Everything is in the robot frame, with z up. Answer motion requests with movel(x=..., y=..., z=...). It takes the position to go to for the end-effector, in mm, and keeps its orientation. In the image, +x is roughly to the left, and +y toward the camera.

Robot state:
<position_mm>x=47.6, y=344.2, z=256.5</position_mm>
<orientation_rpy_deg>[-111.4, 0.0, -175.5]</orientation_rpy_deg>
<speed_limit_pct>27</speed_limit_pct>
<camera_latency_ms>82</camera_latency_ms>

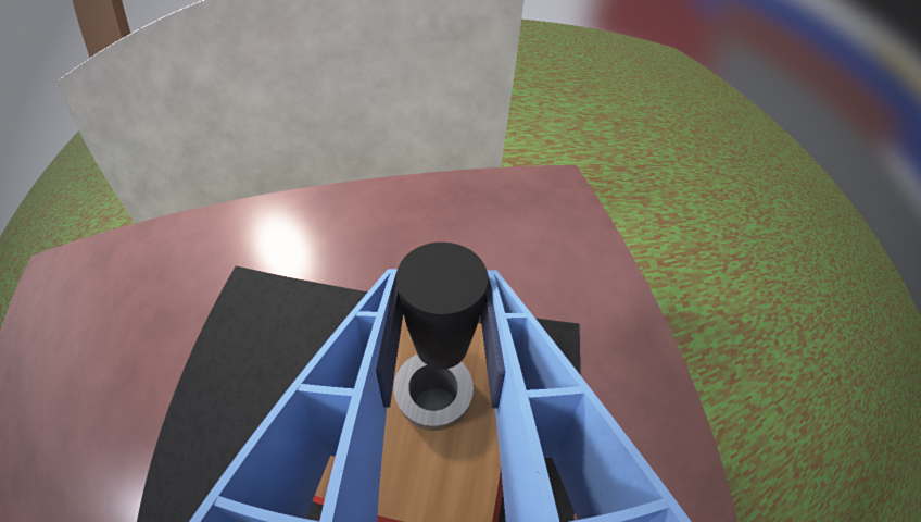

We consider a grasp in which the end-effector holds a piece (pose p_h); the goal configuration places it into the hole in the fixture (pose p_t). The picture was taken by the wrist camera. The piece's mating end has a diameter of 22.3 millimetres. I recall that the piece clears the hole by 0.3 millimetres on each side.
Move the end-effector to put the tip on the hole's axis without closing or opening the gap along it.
movel(x=51.4, y=347.1, z=256.5)
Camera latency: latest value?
82 ms
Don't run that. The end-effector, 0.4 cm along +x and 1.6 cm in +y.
movel(x=51.6, y=360.2, z=256.5)
